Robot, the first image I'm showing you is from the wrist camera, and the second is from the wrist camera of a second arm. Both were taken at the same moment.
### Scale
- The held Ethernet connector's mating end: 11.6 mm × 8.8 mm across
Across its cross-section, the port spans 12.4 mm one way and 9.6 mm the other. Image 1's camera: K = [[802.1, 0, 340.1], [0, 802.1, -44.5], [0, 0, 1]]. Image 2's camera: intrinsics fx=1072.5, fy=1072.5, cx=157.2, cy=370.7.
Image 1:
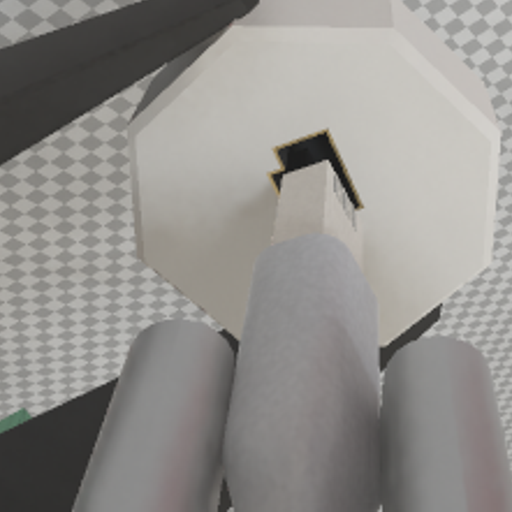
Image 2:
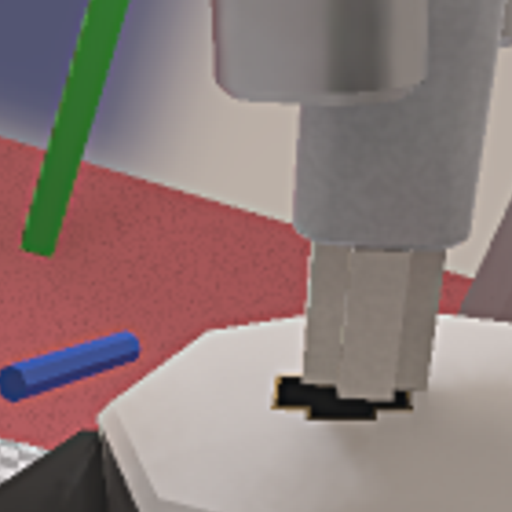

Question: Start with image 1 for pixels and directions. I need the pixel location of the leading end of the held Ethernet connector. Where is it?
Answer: (323, 198)

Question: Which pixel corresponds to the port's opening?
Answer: (318, 178)

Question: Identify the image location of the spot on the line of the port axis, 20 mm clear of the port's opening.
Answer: (310, 277)

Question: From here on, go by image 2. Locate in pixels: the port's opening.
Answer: (341, 391)

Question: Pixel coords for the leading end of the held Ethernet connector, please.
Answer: (362, 373)

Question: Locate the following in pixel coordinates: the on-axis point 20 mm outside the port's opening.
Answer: (340, 192)

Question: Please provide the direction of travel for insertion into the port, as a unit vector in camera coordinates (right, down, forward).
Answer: [0.07, 0.91, 0.41]

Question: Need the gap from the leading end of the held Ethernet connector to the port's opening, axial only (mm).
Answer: 2

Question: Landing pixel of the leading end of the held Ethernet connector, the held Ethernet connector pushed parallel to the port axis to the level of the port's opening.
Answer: (362, 391)

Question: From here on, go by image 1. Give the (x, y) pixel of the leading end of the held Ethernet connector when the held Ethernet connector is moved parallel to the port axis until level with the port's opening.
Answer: (324, 190)

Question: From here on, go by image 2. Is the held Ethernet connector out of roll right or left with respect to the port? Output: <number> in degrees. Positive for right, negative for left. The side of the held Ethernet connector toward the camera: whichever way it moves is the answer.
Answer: 2

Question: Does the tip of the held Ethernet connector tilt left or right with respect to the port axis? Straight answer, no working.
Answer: left

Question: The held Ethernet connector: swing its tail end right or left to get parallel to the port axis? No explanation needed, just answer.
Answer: left

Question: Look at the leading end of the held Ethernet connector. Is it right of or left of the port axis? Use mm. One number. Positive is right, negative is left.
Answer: 2

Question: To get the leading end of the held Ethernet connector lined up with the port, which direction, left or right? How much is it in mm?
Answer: 2 mm left

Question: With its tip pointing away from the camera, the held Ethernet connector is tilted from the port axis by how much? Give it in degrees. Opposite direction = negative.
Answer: 3

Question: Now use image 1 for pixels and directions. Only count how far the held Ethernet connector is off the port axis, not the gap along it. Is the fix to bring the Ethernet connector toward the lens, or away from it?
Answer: Toward the lens, 2 mm.

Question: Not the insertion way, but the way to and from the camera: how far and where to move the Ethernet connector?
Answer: 2 mm closer to the camera

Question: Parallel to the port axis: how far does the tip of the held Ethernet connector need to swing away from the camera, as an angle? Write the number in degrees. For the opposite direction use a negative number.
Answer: 6

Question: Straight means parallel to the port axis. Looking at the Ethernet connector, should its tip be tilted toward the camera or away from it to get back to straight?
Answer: away
